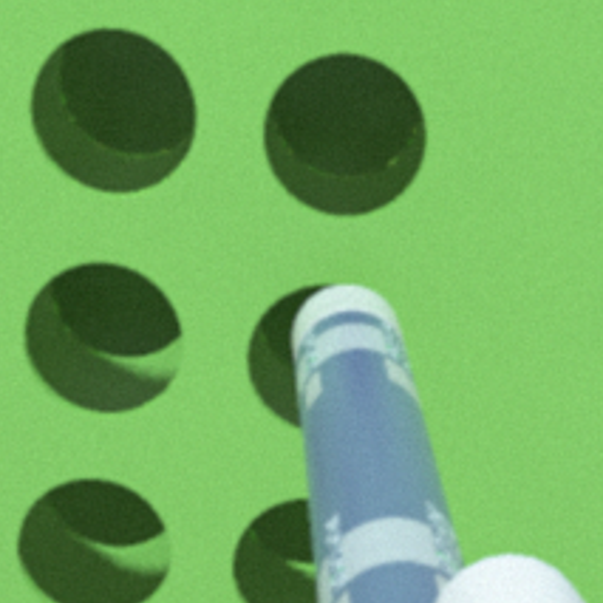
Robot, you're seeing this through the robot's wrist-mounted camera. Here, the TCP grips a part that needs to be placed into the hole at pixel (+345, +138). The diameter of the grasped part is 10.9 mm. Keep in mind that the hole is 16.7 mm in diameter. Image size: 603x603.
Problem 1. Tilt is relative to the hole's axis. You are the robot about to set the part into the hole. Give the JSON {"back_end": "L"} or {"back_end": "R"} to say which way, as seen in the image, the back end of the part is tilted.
{"back_end": "R"}

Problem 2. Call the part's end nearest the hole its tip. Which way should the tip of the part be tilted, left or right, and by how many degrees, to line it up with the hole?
Right, 3 degrees

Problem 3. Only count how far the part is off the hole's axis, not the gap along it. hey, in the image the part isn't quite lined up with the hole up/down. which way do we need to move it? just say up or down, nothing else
up
